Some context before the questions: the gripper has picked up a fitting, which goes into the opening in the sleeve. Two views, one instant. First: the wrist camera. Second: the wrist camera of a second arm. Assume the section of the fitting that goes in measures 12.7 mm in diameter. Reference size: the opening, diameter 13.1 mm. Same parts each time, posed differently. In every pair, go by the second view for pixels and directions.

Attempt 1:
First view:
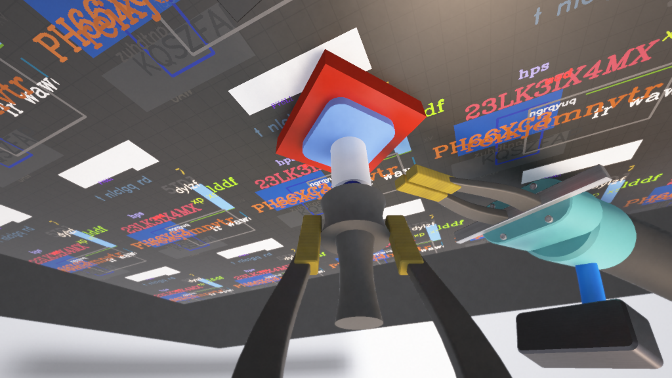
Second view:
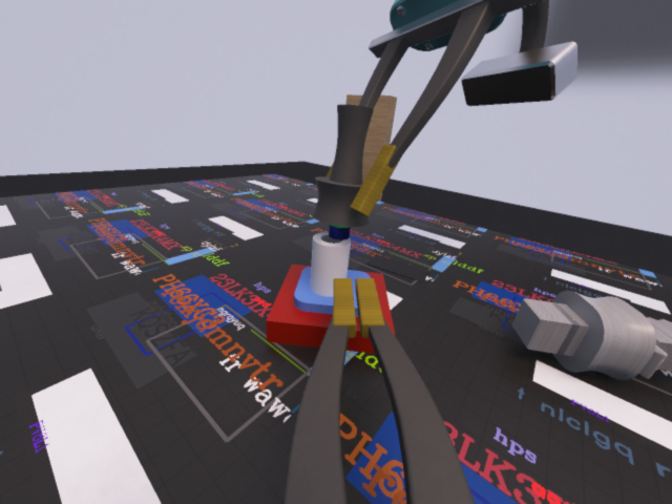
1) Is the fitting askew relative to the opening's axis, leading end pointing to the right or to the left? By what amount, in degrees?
left, 2°
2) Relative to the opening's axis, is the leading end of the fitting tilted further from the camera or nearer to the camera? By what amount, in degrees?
nearer, 4°
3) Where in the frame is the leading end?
[338, 236]
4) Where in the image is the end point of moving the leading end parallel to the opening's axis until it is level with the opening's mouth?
[338, 238]
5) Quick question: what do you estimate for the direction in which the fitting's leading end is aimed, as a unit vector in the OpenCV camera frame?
[-0.12, 0.93, 0.36]

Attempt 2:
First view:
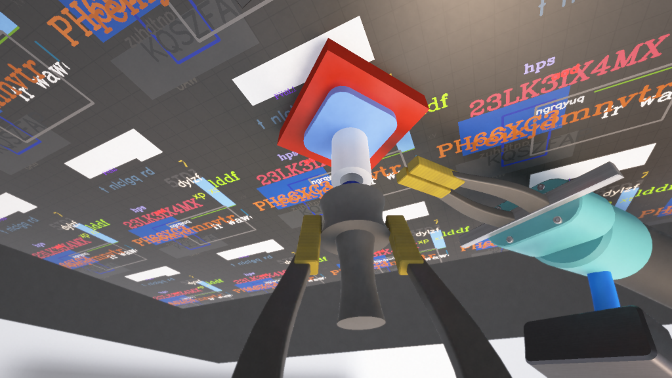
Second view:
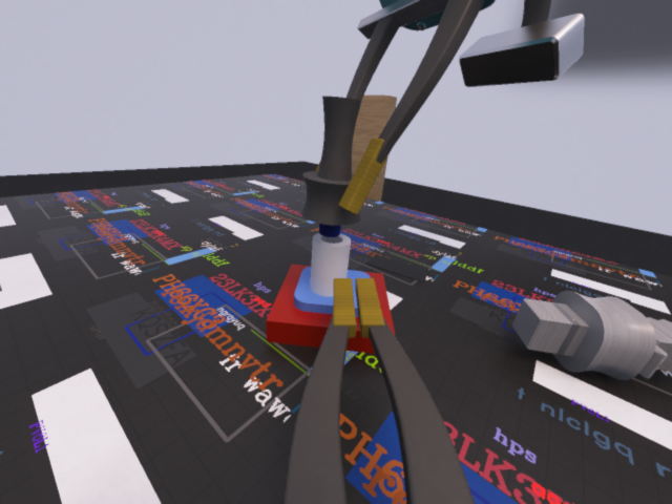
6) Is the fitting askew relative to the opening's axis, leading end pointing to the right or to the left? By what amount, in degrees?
left, 1°
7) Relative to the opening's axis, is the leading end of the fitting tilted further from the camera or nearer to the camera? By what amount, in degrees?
further, 1°
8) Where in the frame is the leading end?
[329, 233]
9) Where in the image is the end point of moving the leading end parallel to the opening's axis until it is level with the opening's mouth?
[329, 239]
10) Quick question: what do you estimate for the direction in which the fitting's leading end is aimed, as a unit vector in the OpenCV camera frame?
[-0.10, 0.90, 0.43]

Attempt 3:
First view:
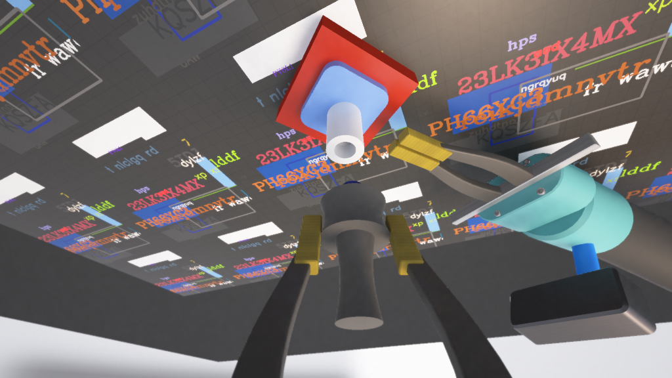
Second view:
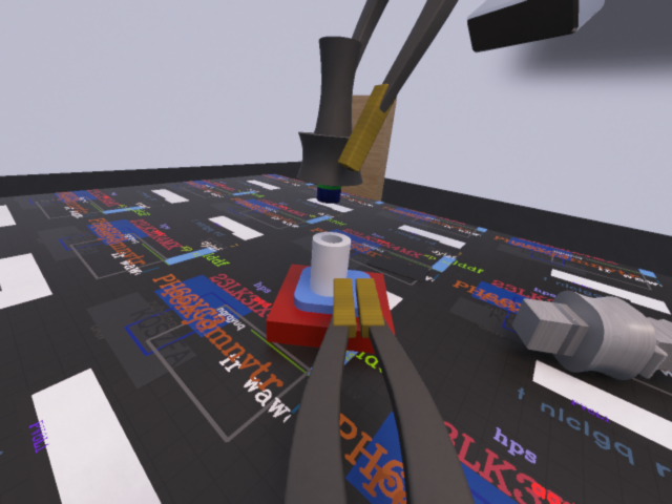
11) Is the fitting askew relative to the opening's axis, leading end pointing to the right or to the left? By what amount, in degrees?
0°
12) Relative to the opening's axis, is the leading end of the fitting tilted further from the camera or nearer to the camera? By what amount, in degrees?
0°
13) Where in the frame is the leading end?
[328, 200]
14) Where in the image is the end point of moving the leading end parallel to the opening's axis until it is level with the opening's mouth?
[325, 242]
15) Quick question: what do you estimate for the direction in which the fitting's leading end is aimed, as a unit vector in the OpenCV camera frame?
[-0.09, 0.91, 0.42]
